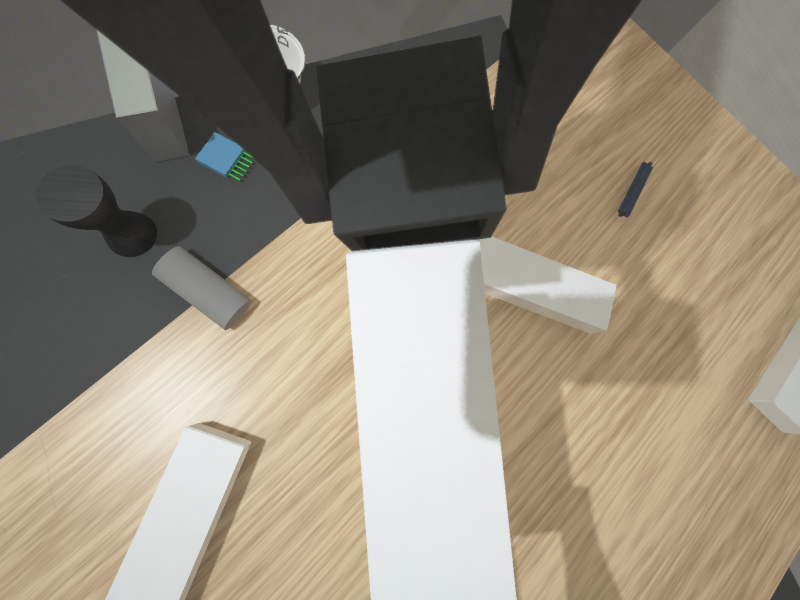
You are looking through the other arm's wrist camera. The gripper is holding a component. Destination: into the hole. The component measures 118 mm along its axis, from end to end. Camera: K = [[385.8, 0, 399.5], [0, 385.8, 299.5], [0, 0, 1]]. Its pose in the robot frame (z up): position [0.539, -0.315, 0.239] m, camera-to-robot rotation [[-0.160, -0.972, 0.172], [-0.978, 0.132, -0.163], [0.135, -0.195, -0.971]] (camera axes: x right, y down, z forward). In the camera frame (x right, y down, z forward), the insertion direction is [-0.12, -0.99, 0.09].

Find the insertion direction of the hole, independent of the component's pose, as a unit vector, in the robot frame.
[1.00, -0.03, 0.09]
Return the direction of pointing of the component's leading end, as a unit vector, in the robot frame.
[0.99, -0.06, 0.10]
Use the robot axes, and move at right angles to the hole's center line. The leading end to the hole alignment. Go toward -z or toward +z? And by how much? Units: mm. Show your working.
Move to the right ≈ 2.6 mm, along [-0.05, -0.97, 0.22]
Move further from the camera ≈ 2.4 mm, along [0.08, -0.22, -0.97]
z: 2.6 × 0.22 + 2.4 × -0.97 = -1.8 mm
So: 1.8 mm -z
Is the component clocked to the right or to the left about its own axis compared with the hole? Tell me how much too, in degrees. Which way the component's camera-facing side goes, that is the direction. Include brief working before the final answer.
Across its leading end, its midline runs from [355, 257] to [471, 246]
Matched to the hole, that would run from [355, 258] to [471, 246]
So it's rolled about 2° to the right
So: 2° right
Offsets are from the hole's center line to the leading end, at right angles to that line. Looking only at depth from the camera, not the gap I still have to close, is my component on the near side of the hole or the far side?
It's on the near side.
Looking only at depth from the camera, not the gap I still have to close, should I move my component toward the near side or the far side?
Toward the far side.
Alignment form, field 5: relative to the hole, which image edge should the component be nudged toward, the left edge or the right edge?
Right edge
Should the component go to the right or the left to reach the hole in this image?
The right
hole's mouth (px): [421, 237]
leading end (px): [412, 252]
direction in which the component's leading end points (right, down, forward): [-0.08, -0.99, 0.09]
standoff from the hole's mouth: 4.2 mm
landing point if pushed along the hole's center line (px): [410, 236]
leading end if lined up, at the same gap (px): [423, 252]
